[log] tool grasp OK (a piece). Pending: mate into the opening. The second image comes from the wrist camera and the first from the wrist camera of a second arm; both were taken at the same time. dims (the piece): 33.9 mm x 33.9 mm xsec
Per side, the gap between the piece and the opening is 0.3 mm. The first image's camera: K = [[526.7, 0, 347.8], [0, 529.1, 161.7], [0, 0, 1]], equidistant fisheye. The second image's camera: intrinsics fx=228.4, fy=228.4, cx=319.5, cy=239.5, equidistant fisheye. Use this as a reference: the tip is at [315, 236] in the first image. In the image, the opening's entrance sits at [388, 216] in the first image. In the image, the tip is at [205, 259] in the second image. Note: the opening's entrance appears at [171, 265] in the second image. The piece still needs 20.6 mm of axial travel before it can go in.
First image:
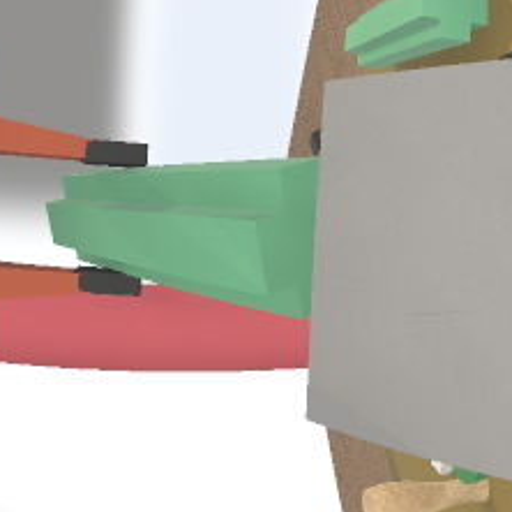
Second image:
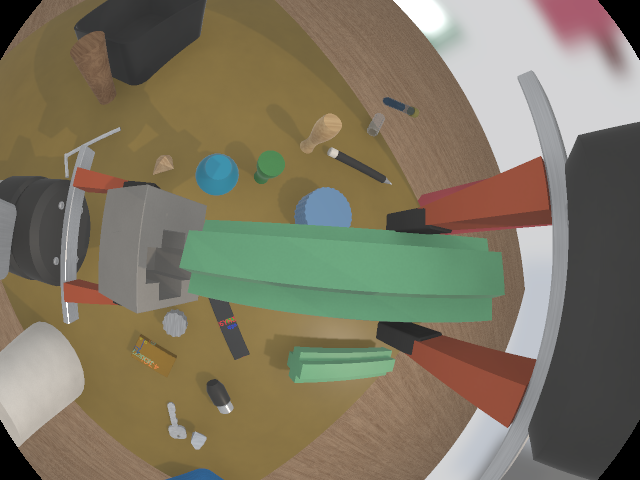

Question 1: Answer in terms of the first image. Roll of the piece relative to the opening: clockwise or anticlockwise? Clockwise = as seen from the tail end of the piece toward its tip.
clockwise
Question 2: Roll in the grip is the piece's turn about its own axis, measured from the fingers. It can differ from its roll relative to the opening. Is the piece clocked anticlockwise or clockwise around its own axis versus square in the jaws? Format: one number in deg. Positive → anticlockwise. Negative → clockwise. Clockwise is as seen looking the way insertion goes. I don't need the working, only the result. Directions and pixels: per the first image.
-16
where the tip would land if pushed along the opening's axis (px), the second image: [176, 254]
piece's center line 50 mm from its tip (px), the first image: [188, 225]
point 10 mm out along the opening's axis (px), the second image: [185, 268]
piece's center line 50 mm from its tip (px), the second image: [309, 272]
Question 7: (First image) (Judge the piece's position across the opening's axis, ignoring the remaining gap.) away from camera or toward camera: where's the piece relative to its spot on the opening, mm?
away from camera, 2.8 mm
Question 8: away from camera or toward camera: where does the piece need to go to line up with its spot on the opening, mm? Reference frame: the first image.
toward camera, 2.8 mm
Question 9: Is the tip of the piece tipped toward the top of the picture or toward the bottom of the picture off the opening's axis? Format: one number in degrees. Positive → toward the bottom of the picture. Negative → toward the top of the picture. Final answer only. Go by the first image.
-1
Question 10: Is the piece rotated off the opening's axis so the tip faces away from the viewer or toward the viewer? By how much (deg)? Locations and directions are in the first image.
toward, 1 degree
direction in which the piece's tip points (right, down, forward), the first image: [0.79, -0.03, -0.61]
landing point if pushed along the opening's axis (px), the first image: [394, 243]
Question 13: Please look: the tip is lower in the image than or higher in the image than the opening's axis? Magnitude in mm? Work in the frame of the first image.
lower, 5.4 mm
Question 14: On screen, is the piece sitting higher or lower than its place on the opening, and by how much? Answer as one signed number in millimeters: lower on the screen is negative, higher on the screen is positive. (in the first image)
-5.4 mm
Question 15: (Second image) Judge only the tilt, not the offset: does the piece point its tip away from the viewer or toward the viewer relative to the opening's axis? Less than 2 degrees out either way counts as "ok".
ok
